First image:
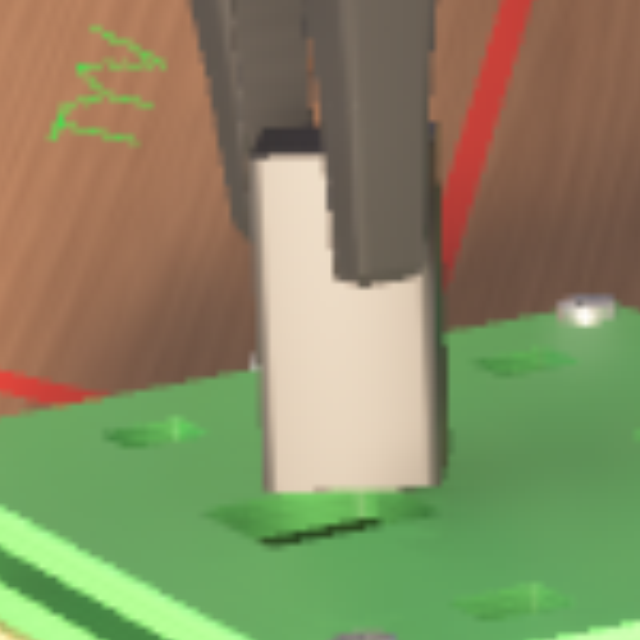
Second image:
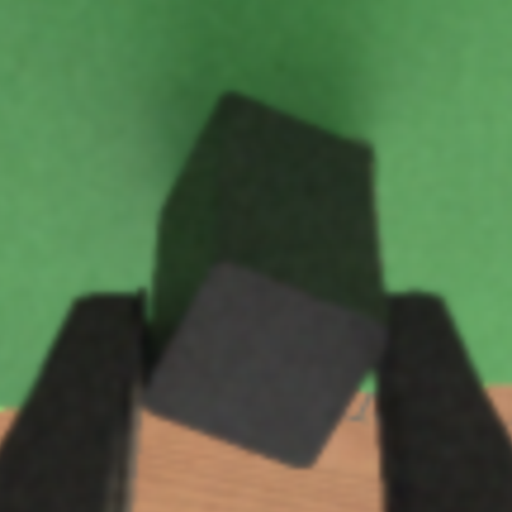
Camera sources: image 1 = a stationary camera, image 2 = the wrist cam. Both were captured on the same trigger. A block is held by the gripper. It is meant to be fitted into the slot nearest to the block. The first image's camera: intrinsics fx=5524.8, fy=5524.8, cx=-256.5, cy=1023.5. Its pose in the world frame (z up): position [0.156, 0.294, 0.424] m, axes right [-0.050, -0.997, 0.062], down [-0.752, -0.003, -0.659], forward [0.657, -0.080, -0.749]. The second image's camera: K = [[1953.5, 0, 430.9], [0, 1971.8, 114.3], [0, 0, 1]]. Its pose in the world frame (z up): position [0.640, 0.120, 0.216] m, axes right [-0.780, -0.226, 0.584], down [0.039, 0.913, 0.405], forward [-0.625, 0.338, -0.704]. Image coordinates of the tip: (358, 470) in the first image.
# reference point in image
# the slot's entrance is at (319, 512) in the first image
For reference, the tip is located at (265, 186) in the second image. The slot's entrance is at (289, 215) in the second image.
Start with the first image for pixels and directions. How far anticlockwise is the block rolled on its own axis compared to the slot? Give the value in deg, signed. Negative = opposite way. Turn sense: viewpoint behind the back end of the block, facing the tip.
-28.1
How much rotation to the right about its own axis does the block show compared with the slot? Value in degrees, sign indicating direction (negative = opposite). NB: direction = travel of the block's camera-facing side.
-28.1
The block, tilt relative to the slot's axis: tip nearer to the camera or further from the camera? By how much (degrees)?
nearer, 1.1°
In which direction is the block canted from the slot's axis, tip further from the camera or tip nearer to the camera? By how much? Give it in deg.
nearer, 1.1°
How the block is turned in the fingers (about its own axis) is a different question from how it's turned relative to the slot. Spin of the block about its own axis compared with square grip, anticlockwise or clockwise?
clockwise
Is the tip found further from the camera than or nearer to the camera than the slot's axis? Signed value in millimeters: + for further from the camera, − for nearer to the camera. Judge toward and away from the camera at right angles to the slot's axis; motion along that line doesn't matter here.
+4
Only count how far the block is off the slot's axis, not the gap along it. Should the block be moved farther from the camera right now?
No
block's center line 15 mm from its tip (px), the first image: (351, 312)
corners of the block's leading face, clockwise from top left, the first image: (277, 454), (451, 447), (441, 487), (262, 493)
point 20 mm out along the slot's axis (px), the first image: (301, 302)
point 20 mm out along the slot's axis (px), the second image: (292, 333)
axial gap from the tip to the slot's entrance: 3 mm
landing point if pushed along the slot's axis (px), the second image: (265, 172)
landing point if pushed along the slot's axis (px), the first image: (360, 497)
